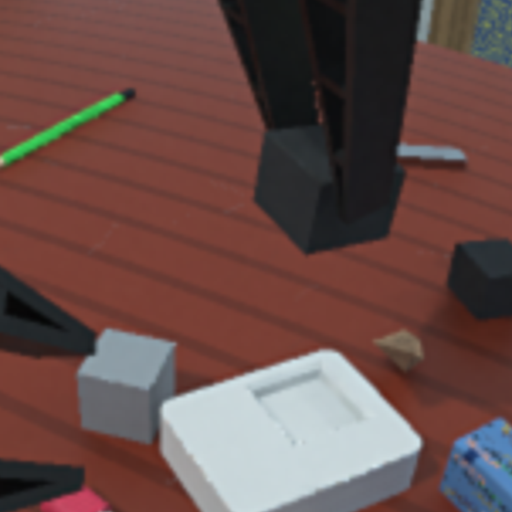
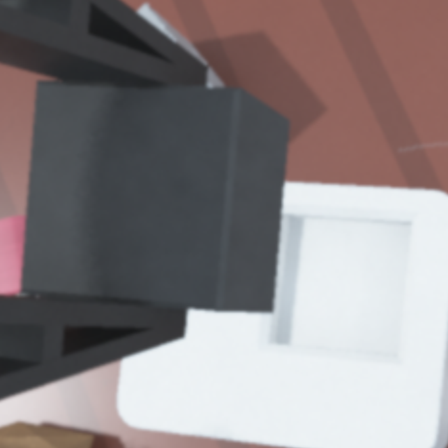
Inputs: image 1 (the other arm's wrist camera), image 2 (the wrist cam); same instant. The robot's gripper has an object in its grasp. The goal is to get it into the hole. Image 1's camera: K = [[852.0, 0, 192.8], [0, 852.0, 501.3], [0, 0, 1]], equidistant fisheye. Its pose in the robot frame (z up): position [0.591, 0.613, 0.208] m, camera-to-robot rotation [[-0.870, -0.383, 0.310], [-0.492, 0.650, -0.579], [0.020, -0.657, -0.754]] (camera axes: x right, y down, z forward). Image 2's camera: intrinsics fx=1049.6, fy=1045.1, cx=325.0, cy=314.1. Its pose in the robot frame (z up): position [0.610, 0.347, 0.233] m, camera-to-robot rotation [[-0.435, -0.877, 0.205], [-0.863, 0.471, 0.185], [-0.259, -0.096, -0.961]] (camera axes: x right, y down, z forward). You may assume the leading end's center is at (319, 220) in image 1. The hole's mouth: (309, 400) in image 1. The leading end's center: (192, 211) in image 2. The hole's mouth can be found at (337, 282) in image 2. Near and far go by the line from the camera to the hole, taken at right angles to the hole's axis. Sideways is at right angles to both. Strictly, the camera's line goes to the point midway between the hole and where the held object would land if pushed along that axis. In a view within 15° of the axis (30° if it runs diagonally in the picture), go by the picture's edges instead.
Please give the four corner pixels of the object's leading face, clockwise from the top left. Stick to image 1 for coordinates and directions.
(255, 203), (331, 190), (383, 239), (305, 255)
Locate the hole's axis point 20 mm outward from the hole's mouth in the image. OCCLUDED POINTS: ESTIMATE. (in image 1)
(315, 358)
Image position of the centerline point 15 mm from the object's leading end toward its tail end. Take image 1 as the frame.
(328, 180)
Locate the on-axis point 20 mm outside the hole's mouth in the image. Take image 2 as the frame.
(314, 270)
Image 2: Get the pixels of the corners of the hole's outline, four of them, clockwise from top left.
(280, 211), (410, 219), (396, 355), (265, 343)
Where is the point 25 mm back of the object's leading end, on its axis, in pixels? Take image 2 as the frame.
(129, 194)
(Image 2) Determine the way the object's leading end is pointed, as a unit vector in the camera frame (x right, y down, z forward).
[0.24, 0.00, 0.97]
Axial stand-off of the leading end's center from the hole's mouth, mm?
77 mm
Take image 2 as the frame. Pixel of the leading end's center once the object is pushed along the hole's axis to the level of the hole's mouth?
(317, 273)
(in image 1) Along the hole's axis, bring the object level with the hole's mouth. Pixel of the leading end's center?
(295, 401)
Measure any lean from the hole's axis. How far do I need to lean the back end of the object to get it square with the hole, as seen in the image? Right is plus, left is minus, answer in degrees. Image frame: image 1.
-5°
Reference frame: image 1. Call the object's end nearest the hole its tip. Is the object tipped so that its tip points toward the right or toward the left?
Its tip points toward the left.
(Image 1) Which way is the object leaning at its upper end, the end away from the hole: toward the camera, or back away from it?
Toward the camera
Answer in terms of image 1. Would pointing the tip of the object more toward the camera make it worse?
No
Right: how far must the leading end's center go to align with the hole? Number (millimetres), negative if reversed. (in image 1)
+5
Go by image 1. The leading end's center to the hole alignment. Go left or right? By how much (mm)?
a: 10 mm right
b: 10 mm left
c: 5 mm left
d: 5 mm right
d
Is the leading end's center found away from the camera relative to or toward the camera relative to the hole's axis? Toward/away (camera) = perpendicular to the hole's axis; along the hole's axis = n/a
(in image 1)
Toward
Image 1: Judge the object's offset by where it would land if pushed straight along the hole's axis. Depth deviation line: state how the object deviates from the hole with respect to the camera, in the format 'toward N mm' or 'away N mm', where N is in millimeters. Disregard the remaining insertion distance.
toward 2 mm
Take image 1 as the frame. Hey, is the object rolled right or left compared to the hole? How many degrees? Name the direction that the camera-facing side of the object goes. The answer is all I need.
0°
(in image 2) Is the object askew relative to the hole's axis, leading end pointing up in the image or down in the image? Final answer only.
Up
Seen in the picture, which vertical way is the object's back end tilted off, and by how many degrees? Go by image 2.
Down, 4°
